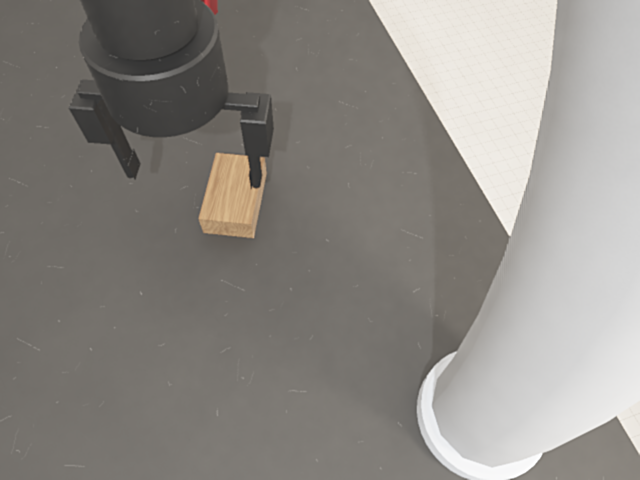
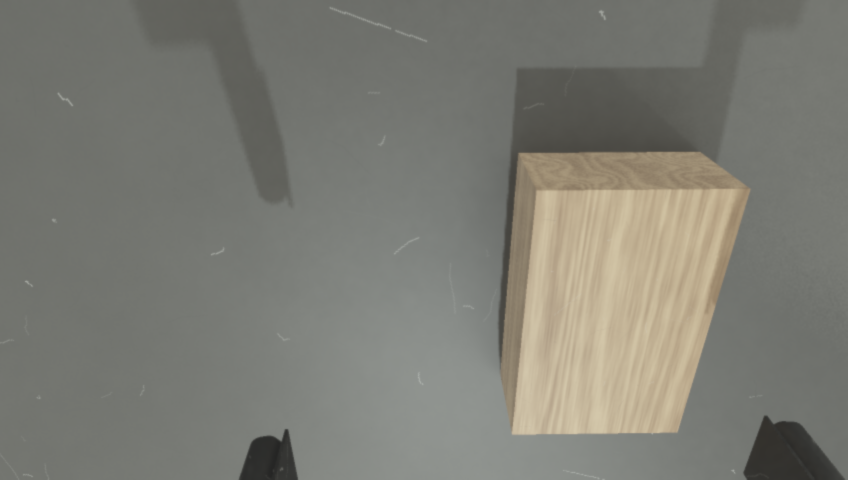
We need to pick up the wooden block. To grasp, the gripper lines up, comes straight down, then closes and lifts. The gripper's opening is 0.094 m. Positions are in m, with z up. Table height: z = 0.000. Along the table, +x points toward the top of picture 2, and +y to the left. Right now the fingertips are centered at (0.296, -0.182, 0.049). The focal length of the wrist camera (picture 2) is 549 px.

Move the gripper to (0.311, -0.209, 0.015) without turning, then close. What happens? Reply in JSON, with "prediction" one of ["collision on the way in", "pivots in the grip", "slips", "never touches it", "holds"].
{"prediction": "holds"}
